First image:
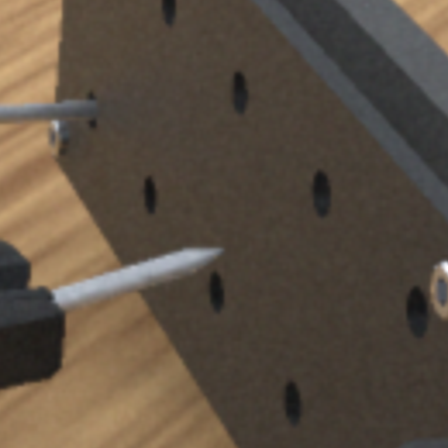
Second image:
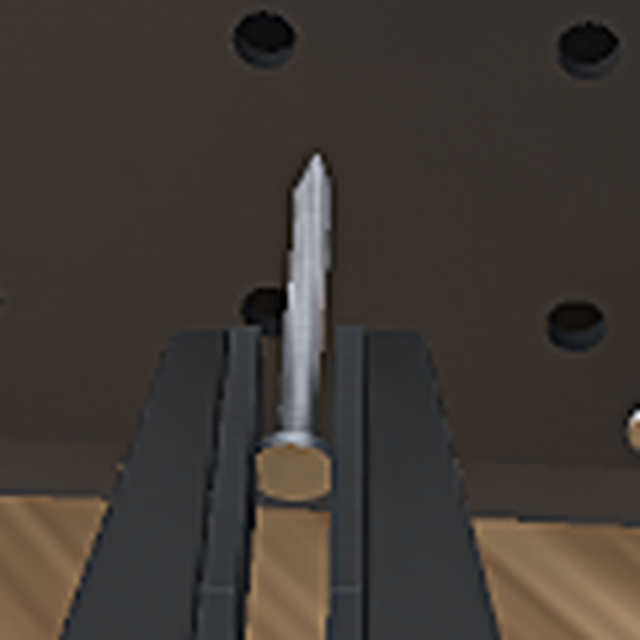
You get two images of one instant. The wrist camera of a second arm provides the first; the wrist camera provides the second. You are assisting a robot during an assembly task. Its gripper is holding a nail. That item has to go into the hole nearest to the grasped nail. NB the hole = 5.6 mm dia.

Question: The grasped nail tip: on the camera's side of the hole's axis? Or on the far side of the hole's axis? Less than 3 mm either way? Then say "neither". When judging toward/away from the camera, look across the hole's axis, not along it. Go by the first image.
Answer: Camera's side
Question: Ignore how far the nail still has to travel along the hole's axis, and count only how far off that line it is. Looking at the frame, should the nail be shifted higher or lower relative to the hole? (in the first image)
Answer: Higher
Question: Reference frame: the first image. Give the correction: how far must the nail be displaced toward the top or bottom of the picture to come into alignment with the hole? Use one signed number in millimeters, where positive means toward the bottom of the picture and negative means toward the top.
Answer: -6 mm
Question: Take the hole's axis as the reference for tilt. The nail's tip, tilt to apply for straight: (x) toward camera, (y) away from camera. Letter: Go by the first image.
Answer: y
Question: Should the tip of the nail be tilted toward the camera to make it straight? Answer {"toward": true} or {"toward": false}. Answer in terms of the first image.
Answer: {"toward": false}
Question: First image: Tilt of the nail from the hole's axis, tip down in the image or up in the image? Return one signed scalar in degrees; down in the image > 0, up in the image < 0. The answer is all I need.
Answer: -13
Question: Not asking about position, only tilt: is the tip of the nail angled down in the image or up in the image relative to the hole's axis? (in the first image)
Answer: Up
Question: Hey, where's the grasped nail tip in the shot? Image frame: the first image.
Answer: [223, 250]
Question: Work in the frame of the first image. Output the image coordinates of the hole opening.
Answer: [321, 194]
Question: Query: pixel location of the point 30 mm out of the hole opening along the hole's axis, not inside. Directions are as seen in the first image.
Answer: [69, 209]
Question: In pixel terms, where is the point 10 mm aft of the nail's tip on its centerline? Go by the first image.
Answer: [139, 276]
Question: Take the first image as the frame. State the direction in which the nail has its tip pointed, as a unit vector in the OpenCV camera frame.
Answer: [0.92, -0.30, 0.25]
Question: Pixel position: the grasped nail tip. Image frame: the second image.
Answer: [317, 156]
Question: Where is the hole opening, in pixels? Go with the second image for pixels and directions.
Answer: [264, 40]
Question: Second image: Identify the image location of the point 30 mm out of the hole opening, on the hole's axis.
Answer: [211, 229]
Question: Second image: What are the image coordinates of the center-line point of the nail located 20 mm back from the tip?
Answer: [302, 350]
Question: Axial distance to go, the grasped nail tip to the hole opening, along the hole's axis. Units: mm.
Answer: 14 mm
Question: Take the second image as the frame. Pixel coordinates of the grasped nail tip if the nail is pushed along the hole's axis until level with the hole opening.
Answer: [333, 76]
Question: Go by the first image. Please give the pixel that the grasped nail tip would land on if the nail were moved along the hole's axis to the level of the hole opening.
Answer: [336, 243]
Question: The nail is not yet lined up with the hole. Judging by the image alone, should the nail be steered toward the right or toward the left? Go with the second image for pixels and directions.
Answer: Toward the left
